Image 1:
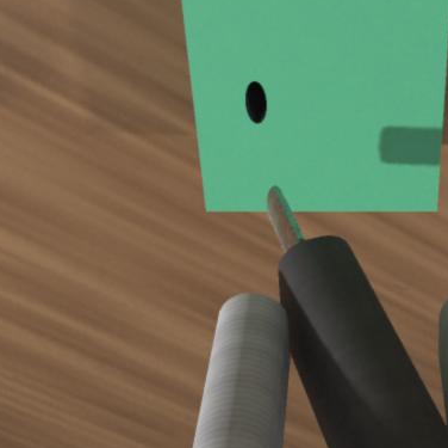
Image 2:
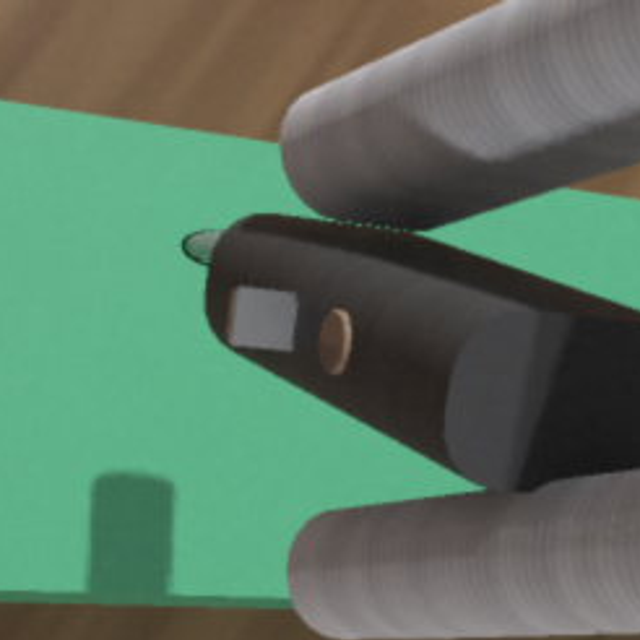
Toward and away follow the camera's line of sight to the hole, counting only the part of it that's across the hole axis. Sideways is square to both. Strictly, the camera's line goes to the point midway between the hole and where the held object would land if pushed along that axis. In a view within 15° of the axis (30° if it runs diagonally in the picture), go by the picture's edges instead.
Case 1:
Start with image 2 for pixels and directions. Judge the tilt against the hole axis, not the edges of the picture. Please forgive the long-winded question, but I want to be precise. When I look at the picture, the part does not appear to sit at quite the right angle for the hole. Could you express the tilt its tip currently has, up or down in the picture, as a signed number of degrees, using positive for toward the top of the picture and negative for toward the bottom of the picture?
+17°
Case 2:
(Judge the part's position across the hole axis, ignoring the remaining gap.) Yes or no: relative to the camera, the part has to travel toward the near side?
No
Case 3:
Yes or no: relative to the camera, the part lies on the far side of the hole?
No
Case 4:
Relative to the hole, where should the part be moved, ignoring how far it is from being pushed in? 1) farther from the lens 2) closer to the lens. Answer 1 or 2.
1
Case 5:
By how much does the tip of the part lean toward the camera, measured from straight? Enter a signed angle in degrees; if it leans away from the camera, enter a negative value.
-10°
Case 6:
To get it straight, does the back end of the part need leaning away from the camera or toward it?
Away from the camera
